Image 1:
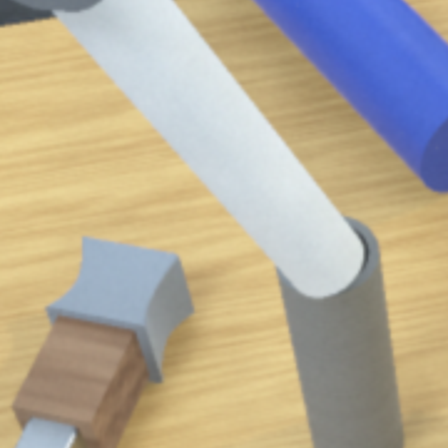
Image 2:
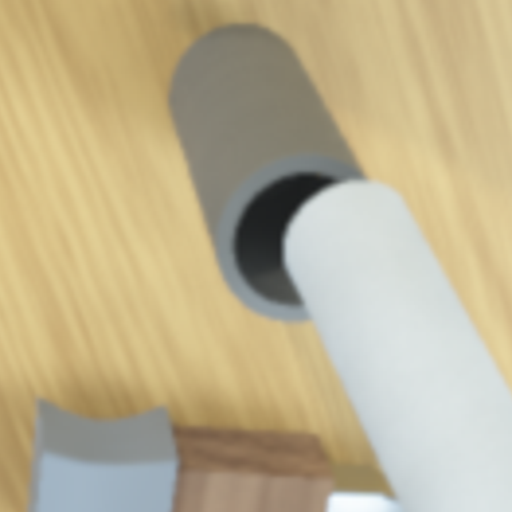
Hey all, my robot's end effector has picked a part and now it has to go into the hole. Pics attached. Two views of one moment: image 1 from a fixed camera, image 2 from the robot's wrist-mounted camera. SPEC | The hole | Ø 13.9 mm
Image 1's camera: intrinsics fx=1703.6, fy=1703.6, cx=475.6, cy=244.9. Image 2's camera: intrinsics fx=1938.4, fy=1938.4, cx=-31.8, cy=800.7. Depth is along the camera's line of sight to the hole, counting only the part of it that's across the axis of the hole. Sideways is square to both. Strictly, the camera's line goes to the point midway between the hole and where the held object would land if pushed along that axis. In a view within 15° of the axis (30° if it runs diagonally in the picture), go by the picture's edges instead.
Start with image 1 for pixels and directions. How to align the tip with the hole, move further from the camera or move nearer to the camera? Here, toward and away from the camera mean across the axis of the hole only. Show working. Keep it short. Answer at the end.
Image 1: tip at (330, 267), hole at (326, 254)
Image 2: tip at (341, 228), hole at (300, 240)
Let g be the gap along the axis, d the offset away from image 1's camera, and s the offset to the right in image 1
s ≈ 0.3 mm
In image 1 it looks -2.1 mm out along the axis: 0.64 g + 0.77 d = -2.1
In image 2 it looks 4.1 mm across the axis (right is positive): -0.99 d + 0.11 s = 4.1
Solving: g = 1.7 mm, d = -4.1 mm
Answer: Further

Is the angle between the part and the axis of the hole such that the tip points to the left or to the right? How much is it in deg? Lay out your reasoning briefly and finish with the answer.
Tip at (330, 267)
50 mm back along its center line: (184, 90)
If it were straight, that would be at (292, 43)
The difference has a component of 115.2 px to the left
At about 7.24 px/mm, that's 115.2 / 7.24 = 15.9 mm
Its tail end leans asin(15.9 / 50) = 19° that way, so its tip points to the right
Answer: Right, 19 degrees

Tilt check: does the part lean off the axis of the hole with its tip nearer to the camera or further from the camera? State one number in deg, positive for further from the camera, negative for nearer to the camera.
+4

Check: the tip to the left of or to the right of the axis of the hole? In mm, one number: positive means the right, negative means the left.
+0.3
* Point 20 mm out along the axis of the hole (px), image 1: (313, 173)
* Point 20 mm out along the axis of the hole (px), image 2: (331, 309)
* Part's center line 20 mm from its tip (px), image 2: (404, 349)
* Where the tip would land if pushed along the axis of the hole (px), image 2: (339, 223)
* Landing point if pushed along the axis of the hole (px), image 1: (331, 273)
